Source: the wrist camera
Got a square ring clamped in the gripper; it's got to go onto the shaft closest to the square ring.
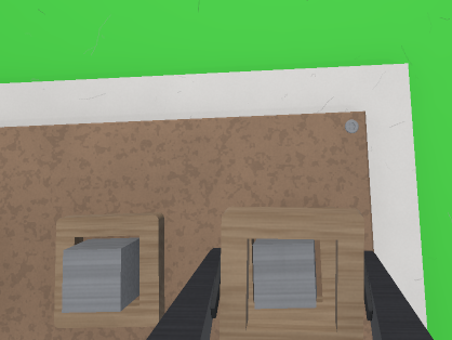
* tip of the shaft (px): (284, 276)
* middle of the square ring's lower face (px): (292, 276)
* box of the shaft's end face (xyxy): [252, 243, 316, 308]
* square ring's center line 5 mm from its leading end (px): (292, 283)
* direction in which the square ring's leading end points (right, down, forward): [0.01, 0.04, 1.00]
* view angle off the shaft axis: 16°
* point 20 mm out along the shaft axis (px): (278, 296)
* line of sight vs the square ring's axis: 21°
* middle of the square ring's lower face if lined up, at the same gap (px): (277, 300)
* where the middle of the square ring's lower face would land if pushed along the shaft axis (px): (296, 255)
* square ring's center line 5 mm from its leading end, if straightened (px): (290, 281)

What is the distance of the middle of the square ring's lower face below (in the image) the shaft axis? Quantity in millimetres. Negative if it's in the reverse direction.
-6.4

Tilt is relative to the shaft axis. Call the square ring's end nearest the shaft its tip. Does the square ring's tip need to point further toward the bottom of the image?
Yes

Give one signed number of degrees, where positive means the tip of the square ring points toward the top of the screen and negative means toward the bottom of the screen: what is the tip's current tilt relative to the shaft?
5

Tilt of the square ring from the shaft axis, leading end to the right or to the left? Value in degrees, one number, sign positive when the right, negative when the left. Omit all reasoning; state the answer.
-3

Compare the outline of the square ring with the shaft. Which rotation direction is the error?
Clockwise

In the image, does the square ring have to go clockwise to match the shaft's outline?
No.
